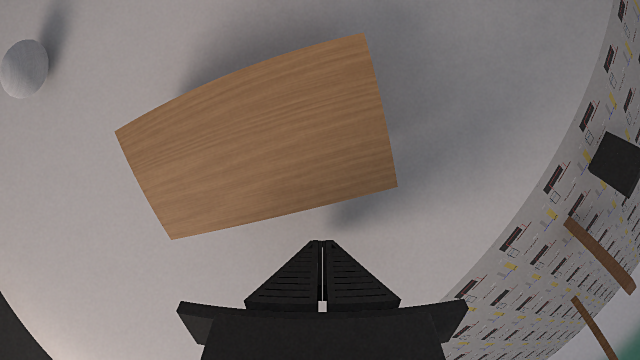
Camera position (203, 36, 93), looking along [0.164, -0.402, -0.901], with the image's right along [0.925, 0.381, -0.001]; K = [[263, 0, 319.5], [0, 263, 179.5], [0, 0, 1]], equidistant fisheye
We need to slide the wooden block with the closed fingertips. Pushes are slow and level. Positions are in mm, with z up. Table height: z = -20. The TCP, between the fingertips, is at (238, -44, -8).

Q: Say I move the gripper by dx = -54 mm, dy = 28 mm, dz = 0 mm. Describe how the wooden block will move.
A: It slides, and turns clockwise by about 15° (seen from above).

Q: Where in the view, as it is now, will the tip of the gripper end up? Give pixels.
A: (232, 163)

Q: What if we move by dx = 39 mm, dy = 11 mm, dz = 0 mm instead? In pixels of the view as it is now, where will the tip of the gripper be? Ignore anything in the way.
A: (398, 253)
